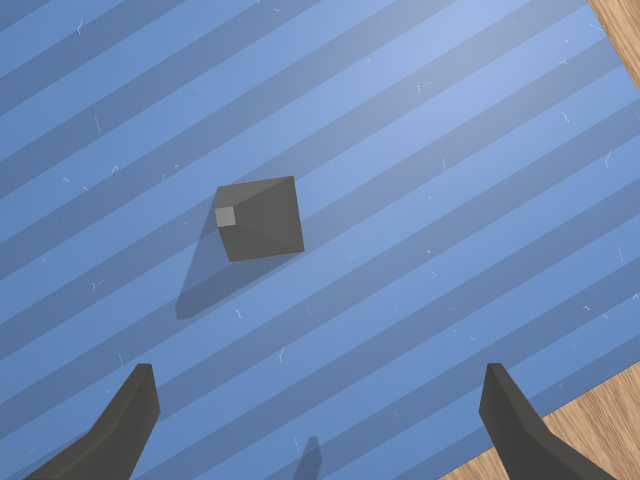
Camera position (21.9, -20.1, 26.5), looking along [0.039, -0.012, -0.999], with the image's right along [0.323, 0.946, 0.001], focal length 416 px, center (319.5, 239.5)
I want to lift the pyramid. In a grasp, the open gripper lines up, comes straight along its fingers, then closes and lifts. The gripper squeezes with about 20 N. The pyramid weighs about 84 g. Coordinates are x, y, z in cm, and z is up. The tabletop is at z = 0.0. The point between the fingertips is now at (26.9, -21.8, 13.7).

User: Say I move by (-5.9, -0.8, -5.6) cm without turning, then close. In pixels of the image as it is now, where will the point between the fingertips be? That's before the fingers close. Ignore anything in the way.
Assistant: (259, 219)

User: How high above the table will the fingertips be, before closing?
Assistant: 8.1 cm

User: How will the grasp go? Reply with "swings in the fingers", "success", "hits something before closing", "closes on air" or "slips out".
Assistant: success

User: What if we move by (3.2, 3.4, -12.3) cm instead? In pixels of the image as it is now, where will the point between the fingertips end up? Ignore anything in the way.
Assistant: (389, 338)

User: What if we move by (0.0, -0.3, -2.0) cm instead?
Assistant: (312, 368)
